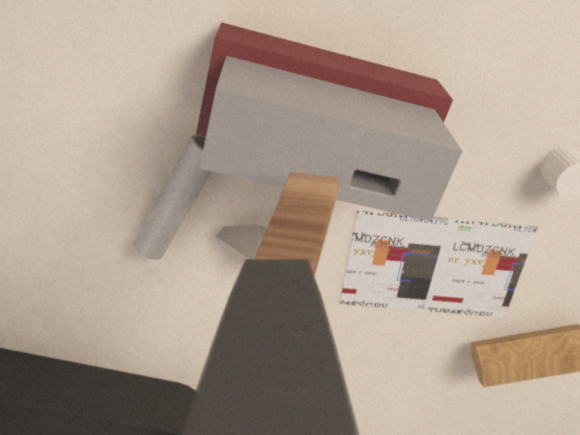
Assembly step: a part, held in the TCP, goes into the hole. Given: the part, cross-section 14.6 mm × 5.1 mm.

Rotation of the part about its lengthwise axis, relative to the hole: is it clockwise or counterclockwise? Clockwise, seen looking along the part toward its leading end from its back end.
counterclockwise
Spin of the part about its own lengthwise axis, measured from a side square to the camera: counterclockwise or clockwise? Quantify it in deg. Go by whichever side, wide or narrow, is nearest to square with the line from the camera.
15 degrees counterclockwise
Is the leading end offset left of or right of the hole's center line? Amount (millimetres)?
18.0 mm left
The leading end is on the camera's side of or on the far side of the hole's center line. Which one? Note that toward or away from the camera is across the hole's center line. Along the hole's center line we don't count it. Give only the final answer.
camera's side
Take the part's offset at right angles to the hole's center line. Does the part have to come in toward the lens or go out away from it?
out
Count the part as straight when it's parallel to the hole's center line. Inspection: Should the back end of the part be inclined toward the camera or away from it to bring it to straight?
The back end should be inclined 4° toward the camera.
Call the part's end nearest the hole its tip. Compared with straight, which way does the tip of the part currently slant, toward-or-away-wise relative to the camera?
Toward the camera
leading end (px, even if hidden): (314, 180)
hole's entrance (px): (374, 183)
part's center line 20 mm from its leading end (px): (301, 220)
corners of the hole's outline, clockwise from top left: (354, 169), (400, 180), (394, 196), (349, 186)
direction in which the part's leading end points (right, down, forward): [0.22, -0.59, 0.78]
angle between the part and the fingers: 15 degrees
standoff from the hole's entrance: 15.6 mm
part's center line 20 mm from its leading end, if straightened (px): (318, 213)
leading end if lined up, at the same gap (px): (381, 206)
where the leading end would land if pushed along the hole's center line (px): (312, 159)
